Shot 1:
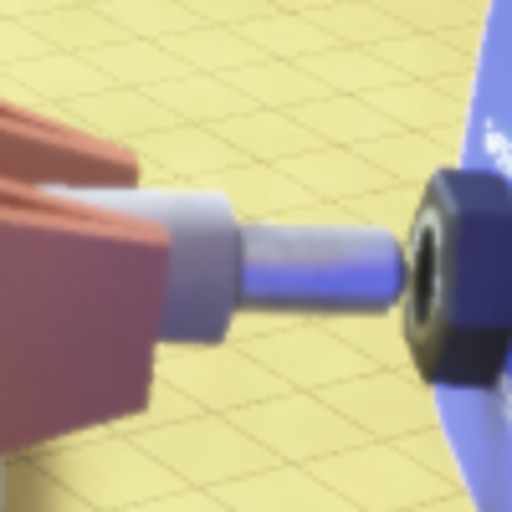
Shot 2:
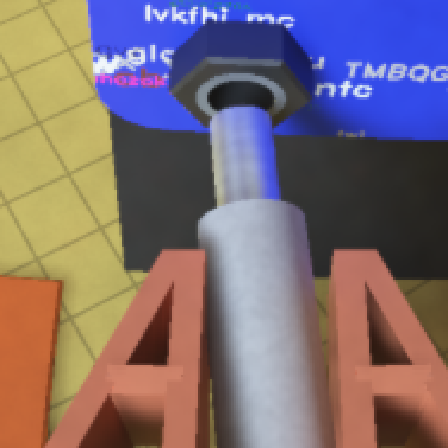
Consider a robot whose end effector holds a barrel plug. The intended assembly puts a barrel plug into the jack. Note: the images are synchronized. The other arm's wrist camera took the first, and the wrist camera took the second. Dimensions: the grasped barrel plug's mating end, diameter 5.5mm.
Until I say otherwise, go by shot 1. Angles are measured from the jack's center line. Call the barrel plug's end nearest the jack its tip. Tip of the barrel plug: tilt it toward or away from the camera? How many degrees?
Toward, 5°
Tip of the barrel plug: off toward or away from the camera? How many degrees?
Away, 5°
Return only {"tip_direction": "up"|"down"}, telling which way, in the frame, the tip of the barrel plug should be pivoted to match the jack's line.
{"tip_direction": "down"}
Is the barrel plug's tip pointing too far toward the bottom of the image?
No
